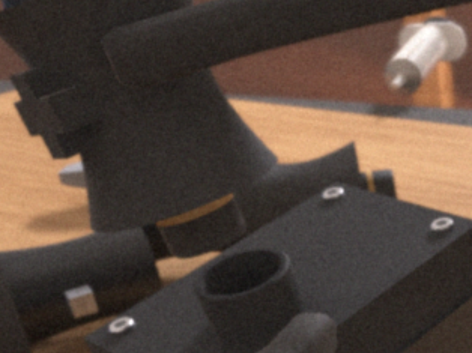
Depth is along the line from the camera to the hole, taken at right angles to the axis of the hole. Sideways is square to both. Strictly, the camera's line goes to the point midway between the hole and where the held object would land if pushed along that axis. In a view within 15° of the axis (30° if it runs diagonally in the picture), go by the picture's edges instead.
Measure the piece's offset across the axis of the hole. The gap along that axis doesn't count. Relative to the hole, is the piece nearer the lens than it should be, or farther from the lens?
Nearer
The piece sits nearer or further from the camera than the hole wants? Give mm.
Nearer, 4.3 mm.
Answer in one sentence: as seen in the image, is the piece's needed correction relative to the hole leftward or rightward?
Its needed correction is rightward.
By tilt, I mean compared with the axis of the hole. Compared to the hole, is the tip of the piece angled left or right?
Right.
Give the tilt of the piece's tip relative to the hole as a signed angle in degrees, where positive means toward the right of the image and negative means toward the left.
+2°
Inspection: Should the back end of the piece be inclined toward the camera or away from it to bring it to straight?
The back end should be inclined 12° toward the camera.
